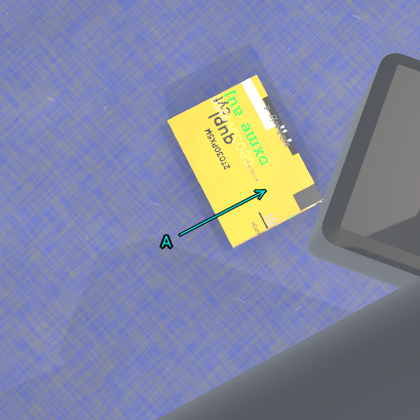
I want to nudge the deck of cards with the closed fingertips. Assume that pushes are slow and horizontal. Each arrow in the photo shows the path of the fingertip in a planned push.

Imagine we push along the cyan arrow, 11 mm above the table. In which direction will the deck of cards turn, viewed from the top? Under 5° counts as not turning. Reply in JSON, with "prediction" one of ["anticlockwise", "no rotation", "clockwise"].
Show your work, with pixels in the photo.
The push goes from [180, 234] to [264, 191].
In the photo, it goes mostly right.
The center of mass is at [244, 161].
The push's line passes below the center of mass.
Pushing right, below the center of mass, turns it counterclockwise.
Answer: {"prediction": "anticlockwise"}
